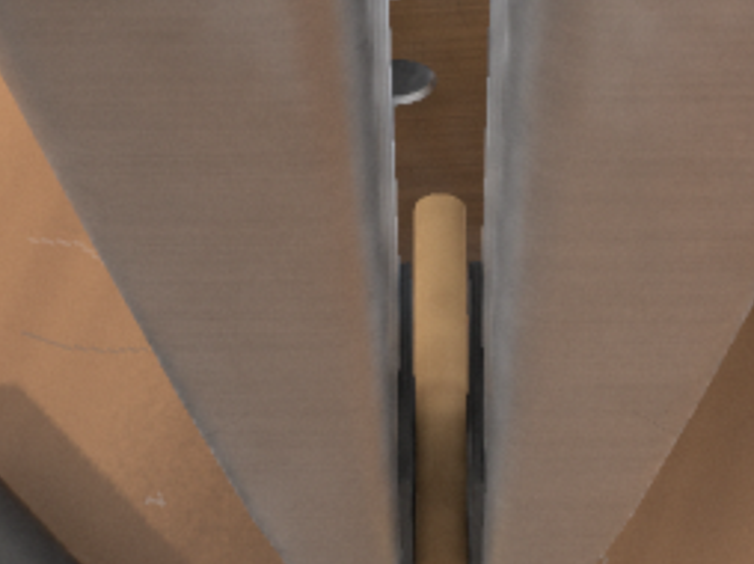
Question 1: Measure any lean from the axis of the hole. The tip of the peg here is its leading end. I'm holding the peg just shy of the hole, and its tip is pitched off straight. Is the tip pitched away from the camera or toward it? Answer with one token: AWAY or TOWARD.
AWAY

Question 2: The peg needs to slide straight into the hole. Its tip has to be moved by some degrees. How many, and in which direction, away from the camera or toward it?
9 degrees, toward the camera.

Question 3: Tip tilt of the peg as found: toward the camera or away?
As found, the tip is tilted 9° away from the camera.

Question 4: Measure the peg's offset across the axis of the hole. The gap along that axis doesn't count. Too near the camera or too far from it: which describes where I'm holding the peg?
Too far from it.

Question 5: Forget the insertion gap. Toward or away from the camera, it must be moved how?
Toward the camera

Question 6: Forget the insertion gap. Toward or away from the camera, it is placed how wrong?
Too far away from the camera

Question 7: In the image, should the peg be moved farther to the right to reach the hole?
No

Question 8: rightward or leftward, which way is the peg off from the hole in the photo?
rightward

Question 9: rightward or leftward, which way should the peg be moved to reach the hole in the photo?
leftward

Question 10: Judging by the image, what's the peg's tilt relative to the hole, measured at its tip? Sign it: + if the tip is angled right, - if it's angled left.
3°

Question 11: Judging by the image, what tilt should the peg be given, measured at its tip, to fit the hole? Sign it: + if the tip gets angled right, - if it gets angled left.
-3°
